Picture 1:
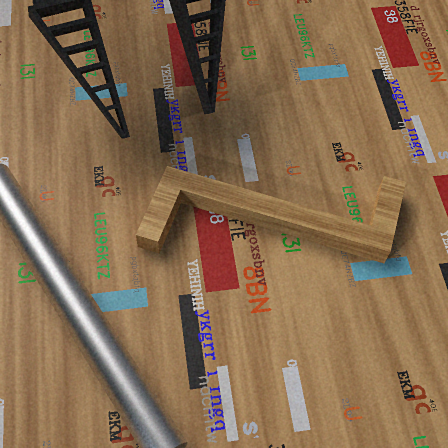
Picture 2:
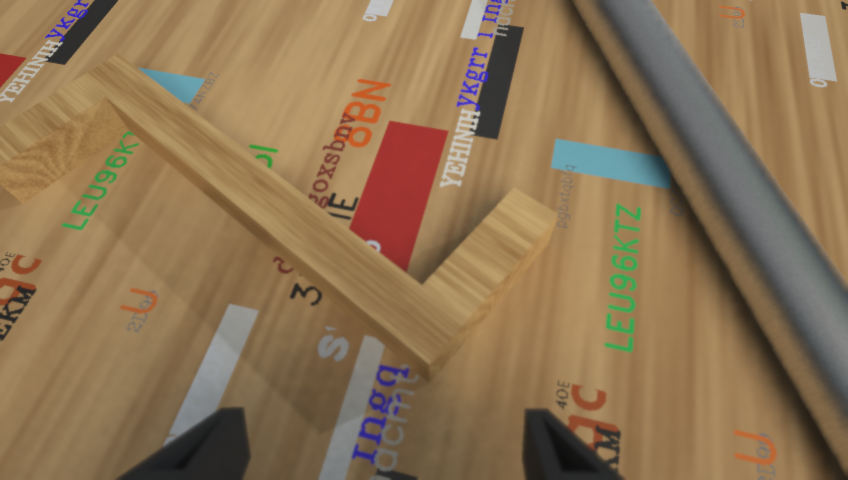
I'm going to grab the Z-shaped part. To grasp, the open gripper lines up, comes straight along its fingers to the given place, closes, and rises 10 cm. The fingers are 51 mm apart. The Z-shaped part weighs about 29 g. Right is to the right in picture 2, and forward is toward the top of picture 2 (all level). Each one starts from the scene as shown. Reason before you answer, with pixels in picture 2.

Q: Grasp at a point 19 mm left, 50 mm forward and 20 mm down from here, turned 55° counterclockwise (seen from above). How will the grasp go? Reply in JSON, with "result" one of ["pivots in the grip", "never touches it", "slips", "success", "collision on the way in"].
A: Open fingertips: (259, 324) and (386, 185)
Their height above the table: 11 mm
Way in: clear.
The fingers overlap it by 13 mm from their tips.
Width at the pads: 15 mm
Once gripped, the pads press on it head-on.
Weight: about 29 g
Center of mass: (253, 196)
The pads can hold that.
Answer: {"result": "success"}

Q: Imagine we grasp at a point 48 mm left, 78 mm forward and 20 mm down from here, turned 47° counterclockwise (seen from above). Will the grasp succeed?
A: Open fingertips: (160, 224) and (303, 120)
Their height above the table: 11 mm
Way in: clear.
The fingers overlap it by 13 mm from their tips.
Width at the pads: 14 mm
Once gripped, the pads press on it head-on.
Weight: about 29 g
Center of mass: (253, 196)
The pads can hold that.
Answer: Yes.

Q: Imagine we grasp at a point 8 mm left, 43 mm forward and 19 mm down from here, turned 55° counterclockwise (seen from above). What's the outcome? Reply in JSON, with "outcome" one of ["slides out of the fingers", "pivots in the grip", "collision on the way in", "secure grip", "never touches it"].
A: Open fingertips: (296, 351) and (423, 203)
Their height above the table: 12 mm
Way in: clear.
The fingers overlap it by 11 mm from their tips.
Width at the pads: 14 mm
Once gripped, the pads press on it head-on.
Weight: about 29 g
Center of mass: (253, 196)
The pads can hold that.
Answer: {"outcome": "secure grip"}

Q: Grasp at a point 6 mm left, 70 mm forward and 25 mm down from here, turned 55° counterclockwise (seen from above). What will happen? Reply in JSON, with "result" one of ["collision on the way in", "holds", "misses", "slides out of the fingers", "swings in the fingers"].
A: Open fingertips: (322, 263) and (431, 143)
Their height above the table: 6 mm
Way in: a finger hits the Z-shaped part at (365, 292).
Answer: {"result": "collision on the way in"}

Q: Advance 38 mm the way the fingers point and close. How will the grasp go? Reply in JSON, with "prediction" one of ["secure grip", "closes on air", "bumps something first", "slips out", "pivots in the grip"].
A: Open fingertips: (297, 331) and (500, 331)
Their height above the table: 7 mm
Way in: clear.
The fingers overlap it by 14 mm from their tips.
They meet a corner or a slope.
That's too steep for friction to hold.
Answer: {"prediction": "slips out"}

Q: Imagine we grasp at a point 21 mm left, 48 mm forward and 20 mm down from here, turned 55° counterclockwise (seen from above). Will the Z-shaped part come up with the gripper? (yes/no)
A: Open fingertips: (250, 332) and (379, 192)
Their height above the table: 11 mm
Way in: clear.
The fingers overlap it by 13 mm from their tips.
Width at the pads: 15 mm
Once gripped, the pads press on it head-on.
Weight: about 29 g
Center of mass: (253, 196)
The pads can hold that.
Answer: yes
